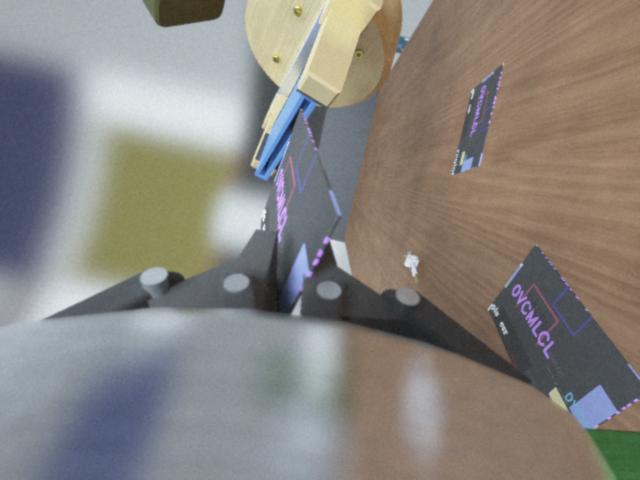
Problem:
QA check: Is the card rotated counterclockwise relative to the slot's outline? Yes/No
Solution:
Yes
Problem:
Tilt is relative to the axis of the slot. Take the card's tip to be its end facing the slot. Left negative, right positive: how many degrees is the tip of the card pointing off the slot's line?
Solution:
-8°
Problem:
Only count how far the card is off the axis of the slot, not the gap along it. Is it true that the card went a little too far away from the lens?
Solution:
No
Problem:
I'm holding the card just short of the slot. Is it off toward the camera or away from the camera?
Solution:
It's off toward the camera.
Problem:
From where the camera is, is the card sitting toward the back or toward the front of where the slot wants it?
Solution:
front
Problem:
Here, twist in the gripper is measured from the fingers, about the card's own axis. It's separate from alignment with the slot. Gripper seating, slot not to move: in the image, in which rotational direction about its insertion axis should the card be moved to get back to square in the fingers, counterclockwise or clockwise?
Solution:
Counterclockwise
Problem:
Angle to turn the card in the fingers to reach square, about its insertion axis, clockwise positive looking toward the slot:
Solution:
-17°
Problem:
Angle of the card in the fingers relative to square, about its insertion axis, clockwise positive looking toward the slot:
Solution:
+17°
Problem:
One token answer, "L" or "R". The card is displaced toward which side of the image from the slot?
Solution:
R
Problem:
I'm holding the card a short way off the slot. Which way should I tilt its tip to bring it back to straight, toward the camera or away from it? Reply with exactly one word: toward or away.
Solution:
toward
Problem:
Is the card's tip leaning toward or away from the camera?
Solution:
It's leaning away from the camera.
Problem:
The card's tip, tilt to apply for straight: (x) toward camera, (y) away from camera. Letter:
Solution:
x
